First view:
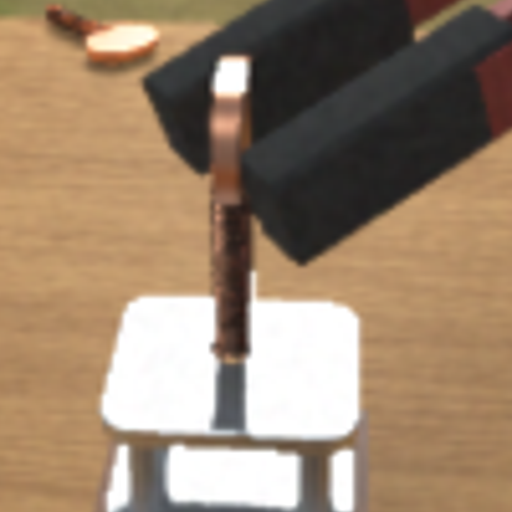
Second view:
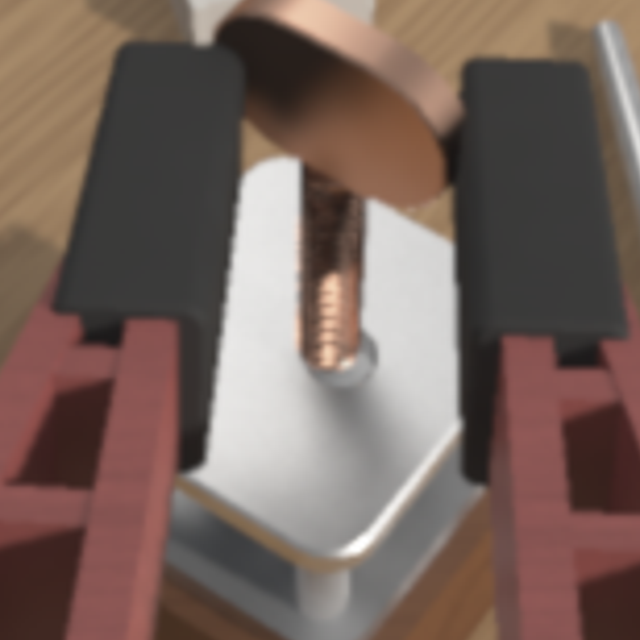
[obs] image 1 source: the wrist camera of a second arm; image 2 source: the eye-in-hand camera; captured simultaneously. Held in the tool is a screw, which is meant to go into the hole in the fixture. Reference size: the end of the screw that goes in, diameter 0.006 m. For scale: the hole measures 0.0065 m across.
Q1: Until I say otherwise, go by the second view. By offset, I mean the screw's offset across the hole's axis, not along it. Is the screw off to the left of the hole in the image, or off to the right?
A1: It's off to the left.
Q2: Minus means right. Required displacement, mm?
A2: -1 mm
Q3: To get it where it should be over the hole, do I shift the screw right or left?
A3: right
